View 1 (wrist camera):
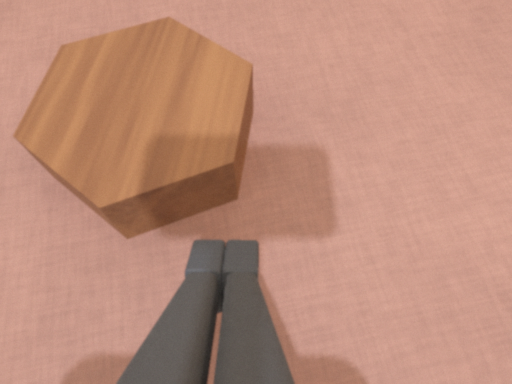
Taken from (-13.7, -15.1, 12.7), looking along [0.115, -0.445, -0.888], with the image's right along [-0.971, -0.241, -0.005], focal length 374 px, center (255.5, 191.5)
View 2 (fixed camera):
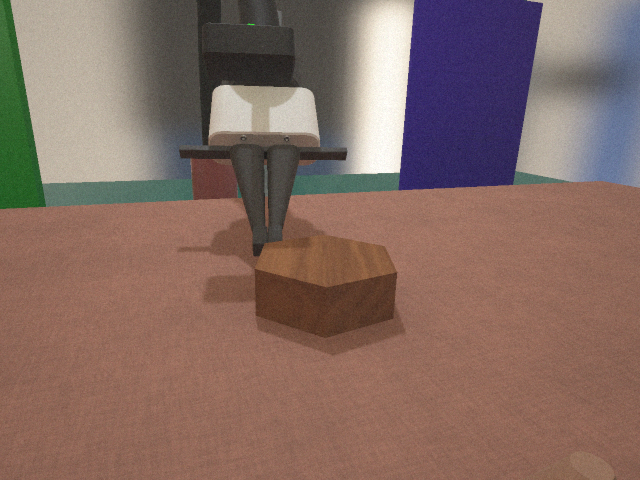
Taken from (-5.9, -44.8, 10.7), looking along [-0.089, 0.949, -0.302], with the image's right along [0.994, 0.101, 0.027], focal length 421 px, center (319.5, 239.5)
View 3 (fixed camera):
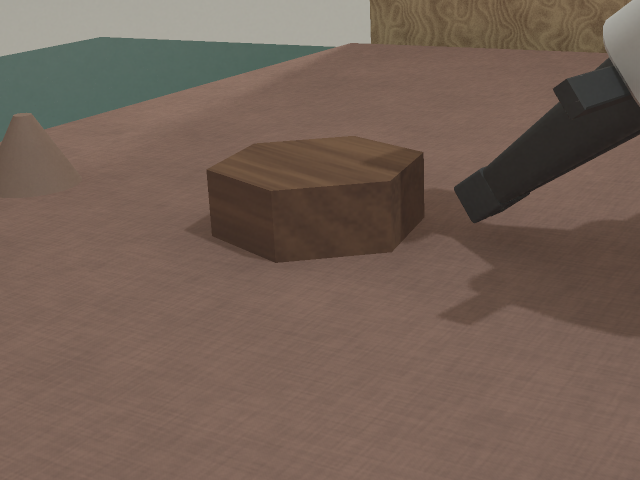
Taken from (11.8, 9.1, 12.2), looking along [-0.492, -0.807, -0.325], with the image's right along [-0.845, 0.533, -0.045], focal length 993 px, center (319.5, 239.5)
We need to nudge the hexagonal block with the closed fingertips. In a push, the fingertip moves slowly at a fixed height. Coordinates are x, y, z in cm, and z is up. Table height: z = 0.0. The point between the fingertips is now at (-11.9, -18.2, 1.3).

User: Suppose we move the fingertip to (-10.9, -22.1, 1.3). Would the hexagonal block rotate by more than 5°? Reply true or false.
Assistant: true
